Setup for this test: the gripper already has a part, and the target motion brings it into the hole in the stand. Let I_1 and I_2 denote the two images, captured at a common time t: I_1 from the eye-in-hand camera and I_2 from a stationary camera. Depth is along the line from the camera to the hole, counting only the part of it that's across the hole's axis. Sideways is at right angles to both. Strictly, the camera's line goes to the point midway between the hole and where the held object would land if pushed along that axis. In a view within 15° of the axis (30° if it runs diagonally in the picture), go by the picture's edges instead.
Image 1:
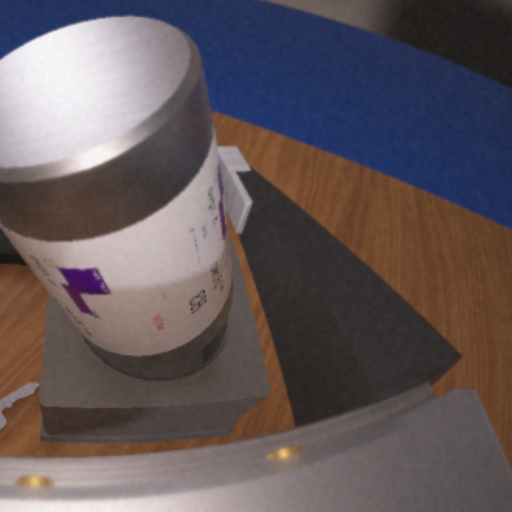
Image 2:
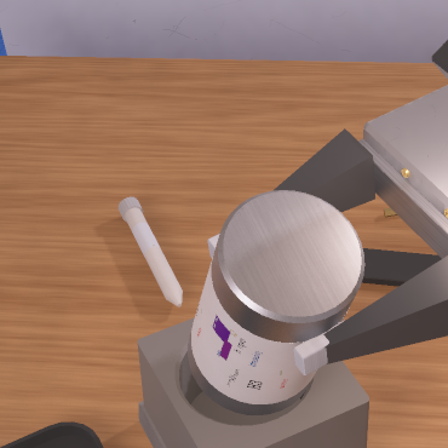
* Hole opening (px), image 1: (156, 306)
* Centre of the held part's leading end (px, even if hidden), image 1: (154, 295)
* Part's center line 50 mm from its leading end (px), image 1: (123, 220)
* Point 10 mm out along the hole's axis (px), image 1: (160, 294)
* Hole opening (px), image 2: (244, 369)
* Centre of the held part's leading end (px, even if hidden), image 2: (251, 354)
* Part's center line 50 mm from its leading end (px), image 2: (269, 309)
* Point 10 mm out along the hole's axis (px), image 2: (244, 355)
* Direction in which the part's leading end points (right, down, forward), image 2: [-0.21, 0.59, 0.78]
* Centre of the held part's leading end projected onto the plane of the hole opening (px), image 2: (252, 372)
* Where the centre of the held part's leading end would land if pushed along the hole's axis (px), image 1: (148, 311)

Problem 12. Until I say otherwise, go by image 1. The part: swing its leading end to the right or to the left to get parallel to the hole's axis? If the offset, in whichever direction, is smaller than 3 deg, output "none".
Left

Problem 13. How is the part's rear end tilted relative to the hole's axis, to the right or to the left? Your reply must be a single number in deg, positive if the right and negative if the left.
-19

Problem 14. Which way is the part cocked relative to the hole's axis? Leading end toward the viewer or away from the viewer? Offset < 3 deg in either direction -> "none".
Away

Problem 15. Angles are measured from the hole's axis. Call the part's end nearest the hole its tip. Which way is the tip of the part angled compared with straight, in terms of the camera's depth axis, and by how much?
Away from the camera, 9°

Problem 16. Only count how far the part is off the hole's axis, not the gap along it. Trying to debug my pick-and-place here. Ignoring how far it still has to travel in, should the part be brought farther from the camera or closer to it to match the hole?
Farther

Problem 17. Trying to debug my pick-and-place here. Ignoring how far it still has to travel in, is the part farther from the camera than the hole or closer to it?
Closer
